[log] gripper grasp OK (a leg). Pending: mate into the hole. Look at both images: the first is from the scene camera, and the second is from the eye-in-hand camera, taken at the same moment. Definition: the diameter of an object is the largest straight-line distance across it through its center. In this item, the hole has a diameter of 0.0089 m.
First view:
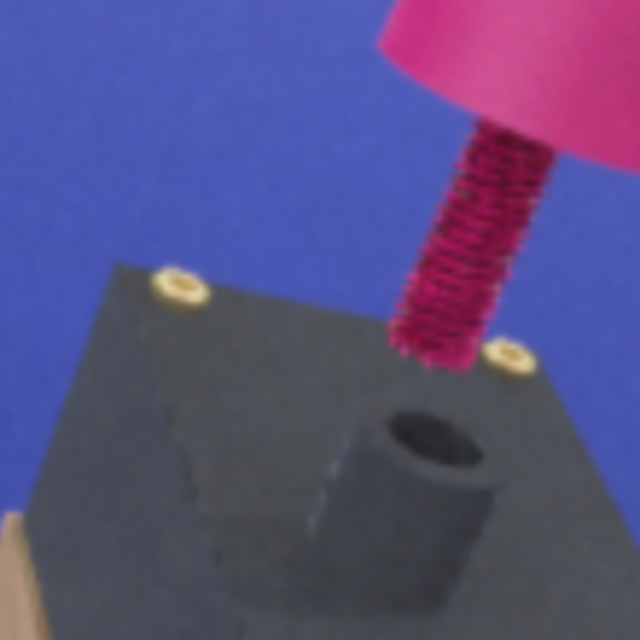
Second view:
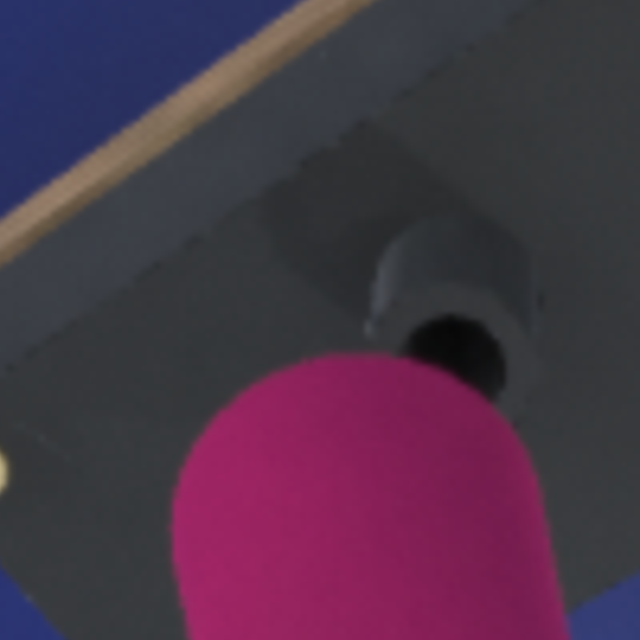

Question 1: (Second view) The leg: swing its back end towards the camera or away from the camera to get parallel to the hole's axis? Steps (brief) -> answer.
Tip at (331,402)
30 mm back along its center line: (369,585)
If it were straight, that would be at (299,594)
The difference has a component of 17.5 px towards the camera
At about 12.77 px/mm, that's 17.5 / 12.77 = 1.4 mm
Its back end leans asin(1.4 / 30) = 3° that way, so its tip points away from the camera
Answer: away

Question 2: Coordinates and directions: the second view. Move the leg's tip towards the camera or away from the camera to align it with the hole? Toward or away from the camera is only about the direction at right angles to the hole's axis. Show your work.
The second view: tip at (331,402), hole at (452,368)
The first view: tip at (426,351), hole at (435,437)
Let g be the gap along the axis, d the offset away from the second view's camera, and s the offset to the right in the second view
s ≈ -9.3 mm
In the second view it looks 3.5 mm out along the axis: 0.42 g + 0.91 d + 0.05 s = 3.5
In the first view it looks 6.4 mm out along the axis: 0.9 g - 0.13 d + 0.42 s = 6.4
Solving: g = 11.3 mm, d = -0.9 mm
Answer: away
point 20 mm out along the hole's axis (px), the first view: (518,242)
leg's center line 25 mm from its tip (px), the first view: (543,78)
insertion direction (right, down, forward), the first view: [-0.36, 0.82, 0.44]
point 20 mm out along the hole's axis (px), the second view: (442,483)
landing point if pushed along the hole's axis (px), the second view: (341,340)
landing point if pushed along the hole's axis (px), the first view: (380,462)
